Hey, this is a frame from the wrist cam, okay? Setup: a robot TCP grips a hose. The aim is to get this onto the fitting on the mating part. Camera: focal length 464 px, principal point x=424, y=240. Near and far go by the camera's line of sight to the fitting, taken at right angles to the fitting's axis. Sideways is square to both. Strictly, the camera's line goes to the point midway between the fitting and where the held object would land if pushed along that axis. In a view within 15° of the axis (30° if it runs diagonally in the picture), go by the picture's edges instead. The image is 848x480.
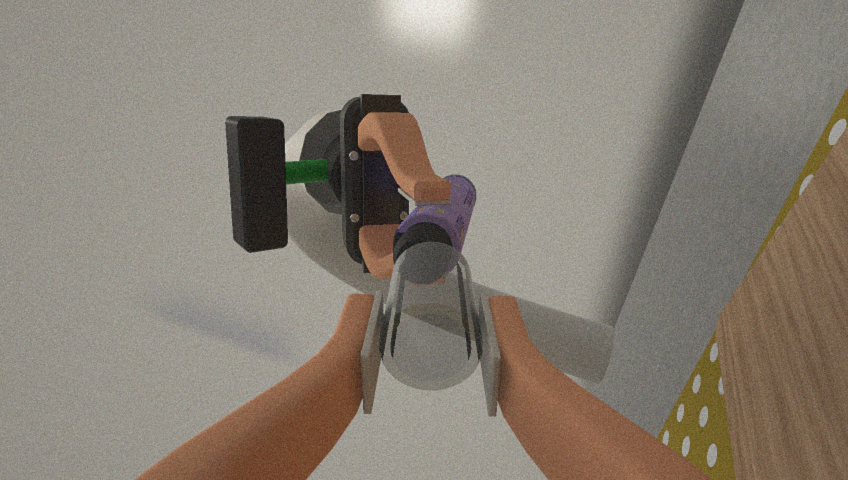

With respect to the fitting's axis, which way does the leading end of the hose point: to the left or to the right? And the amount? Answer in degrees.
10 degrees left

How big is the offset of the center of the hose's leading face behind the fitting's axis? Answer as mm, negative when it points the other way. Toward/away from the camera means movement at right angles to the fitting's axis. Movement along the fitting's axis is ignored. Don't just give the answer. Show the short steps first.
Leading end at x=431, y=277, fitting at x=418, y=261
Gap along the axis ≈ 4.8 mm
Pushed straight on, it lands at x=433, y=272
Its miss has a component of 3.0 px away from the viewer
Scale that way ≈ 3.15 px/mm
Offset = 3.0 / 3.15 = 1.0 mm
Answer: 1.0

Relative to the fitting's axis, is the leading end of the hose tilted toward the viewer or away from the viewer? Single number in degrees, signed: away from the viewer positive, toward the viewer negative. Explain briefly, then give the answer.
Leading end at x=431, y=277
30 mm back along its center line: x=430, y=336
If it were straight, that would be at x=413, y=321
The difference has a component of 7.1 px away from the viewer
At about 3.97 px/mm, that's 7.1 / 3.97 = 1.8 mm
Its back end leans asin(1.8 / 30) = 3° that way, so its leading end points toward the viewer
Answer: -3
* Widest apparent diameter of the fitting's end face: 45 px
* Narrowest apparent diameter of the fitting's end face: 42 px
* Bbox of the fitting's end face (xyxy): [396, 239, 440, 283]
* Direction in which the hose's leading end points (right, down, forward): [0.02, -0.37, 0.93]
